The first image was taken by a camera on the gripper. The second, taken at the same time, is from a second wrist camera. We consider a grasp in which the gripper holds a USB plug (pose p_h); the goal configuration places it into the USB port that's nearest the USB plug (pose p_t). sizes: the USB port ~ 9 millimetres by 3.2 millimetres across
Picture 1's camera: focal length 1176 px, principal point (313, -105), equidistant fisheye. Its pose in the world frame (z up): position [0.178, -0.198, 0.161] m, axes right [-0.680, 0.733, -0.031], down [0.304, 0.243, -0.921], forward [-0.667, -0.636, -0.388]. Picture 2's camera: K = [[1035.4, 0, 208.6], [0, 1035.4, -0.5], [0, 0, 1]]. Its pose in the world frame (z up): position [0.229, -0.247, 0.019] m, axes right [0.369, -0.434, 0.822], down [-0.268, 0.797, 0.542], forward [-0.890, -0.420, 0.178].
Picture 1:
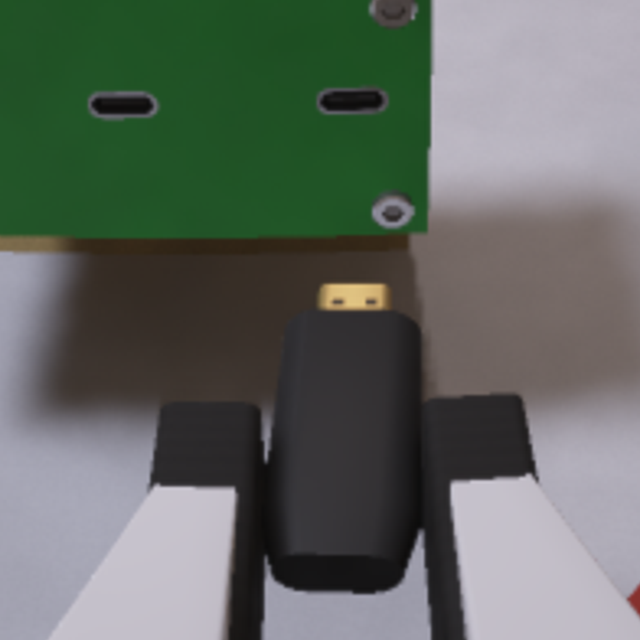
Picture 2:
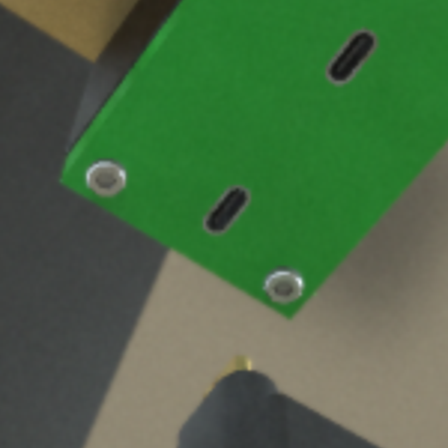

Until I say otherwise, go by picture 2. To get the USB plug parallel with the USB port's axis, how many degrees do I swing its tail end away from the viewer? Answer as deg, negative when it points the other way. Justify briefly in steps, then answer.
If it were straight, the USB plug would be seen about 40° from end-on
It's seen about 37° from end-on
Its tail end leans 40 - 37 = 3° toward the viewer, so its tip points away from the viewer
=> 3

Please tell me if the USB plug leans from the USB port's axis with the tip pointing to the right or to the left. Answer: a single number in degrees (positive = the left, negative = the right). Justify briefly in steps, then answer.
Tip at (226, 378)
10 mm back along its center line: (229, 434)
If it were straight, that would be at (226, 438)
The difference has a component of 3.0 px to the right
At about 8.68 px/mm, that's 3.0 / 8.68 = 0.3 mm
Its tail end leans asin(0.3 / 10) = 2° that way, so its tip points to the left
=> 2

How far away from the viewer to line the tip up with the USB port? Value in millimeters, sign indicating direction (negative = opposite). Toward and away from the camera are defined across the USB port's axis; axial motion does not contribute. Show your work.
Picture 2: tip at (226, 378), USB port at (226, 210)
Picture 1: tip at (356, 290), USB port at (352, 100)
Let g be the gap along the axis, d the offset away from picture 2's camera, and s the offset to the right in picture 2
s ≈ 0.4 mm
In picture 2 it looks 20.5 mm out along the axis: 0.53 g + 0.85 d = 20.5
In picture 1 it looks 21.8 mm out along the axis: 0.54 g - 0.45 d - 0.71 s = 21.8
Solving: g = 40.1 mm, d = -0.9 mm
=> 0.9

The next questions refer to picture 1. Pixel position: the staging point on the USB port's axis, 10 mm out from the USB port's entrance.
(354, 141)

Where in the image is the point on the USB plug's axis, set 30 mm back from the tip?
(342, 498)

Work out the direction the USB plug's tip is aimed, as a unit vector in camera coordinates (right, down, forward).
[0.07, -0.40, 0.92]

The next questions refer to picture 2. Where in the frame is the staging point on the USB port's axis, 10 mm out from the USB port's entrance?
(226, 245)

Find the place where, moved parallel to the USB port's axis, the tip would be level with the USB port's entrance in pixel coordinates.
(228, 207)

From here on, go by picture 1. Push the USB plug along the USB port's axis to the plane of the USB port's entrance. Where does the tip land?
(347, 101)

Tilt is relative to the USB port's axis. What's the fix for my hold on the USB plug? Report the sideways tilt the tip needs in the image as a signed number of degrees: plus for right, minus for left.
-4°

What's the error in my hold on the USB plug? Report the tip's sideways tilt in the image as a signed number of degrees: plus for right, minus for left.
4°
